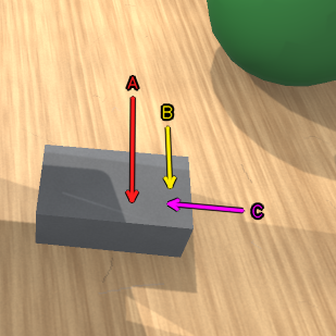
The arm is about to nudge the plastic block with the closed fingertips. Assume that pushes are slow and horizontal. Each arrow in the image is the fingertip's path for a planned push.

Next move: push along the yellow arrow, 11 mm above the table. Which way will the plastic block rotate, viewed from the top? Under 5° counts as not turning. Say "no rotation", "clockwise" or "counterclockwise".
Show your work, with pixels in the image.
The push goes from [167, 127] to [170, 186].
In the image, it goes mostly down.
The center of mass is at [111, 200].
The push's line passes right of the center of mass.
Pushing down, right of the center of mass, turns it clockwise.
Answer: clockwise
